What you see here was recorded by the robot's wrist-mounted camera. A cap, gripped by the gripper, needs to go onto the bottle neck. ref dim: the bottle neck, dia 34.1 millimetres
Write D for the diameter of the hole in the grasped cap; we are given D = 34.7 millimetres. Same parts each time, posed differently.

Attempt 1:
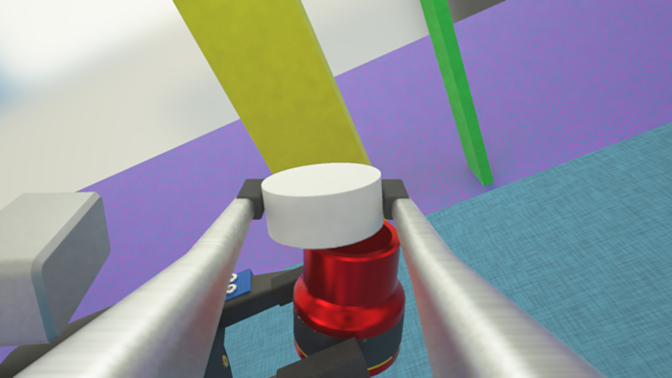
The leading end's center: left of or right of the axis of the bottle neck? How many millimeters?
Left, 9.1 mm
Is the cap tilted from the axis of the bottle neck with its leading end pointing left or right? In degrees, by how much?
Right, 7°
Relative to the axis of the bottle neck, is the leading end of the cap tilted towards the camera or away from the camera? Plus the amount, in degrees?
Towards, 6°

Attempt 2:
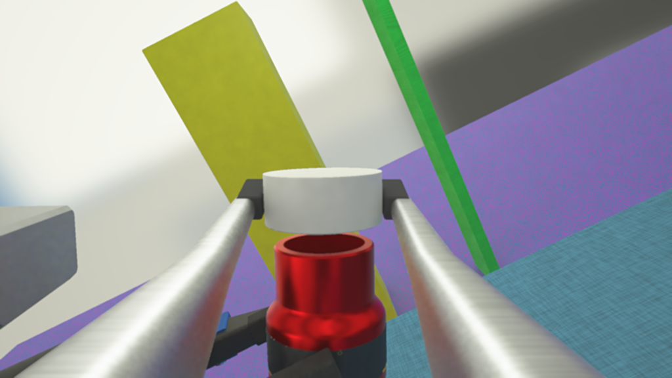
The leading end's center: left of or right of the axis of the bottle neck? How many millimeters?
Right, 0.1 mm
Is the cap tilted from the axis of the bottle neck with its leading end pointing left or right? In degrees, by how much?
0°
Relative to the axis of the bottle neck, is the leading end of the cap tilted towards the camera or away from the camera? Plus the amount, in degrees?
0°
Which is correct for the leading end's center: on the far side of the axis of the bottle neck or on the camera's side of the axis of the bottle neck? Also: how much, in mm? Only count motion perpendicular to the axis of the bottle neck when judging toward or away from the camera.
Far side, 0.1 mm
